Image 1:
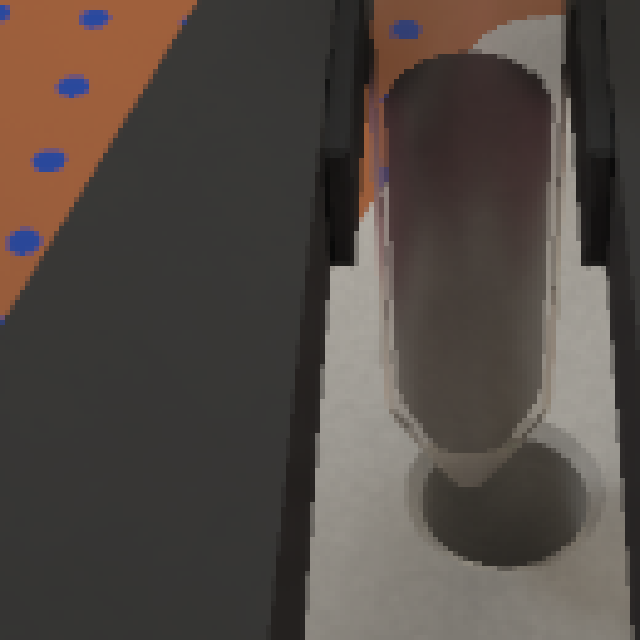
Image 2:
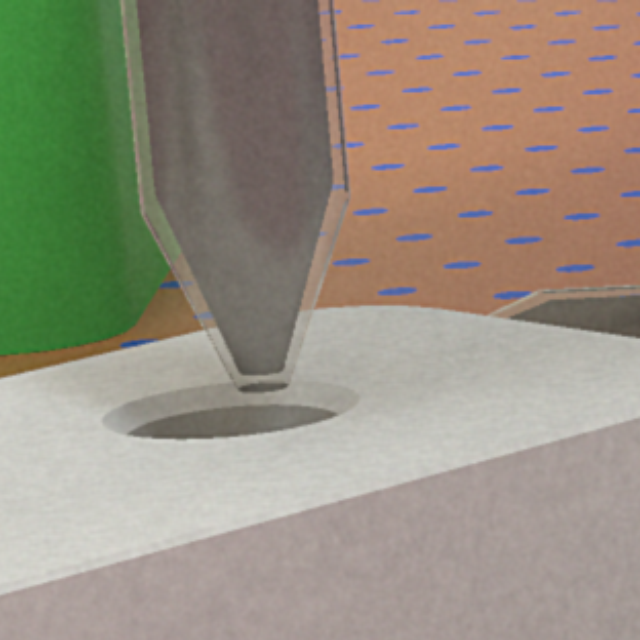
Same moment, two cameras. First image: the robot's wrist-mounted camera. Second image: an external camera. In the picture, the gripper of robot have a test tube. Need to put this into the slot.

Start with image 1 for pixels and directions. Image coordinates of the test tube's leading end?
[468, 472]
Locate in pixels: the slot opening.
[505, 491]
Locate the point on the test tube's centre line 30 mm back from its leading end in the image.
[468, 133]
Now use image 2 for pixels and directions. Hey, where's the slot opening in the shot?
[231, 409]
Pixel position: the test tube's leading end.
[262, 387]
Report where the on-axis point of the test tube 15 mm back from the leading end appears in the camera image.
[234, 77]
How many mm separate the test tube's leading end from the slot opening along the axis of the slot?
1 mm
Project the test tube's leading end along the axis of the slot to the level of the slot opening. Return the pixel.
[265, 413]
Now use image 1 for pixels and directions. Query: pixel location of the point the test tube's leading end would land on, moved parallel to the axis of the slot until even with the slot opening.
[468, 484]
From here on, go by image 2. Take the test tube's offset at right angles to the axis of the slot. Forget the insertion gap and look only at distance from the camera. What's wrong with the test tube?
Too close to the camera.
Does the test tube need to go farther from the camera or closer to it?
Farther from the camera, by 2 mm.
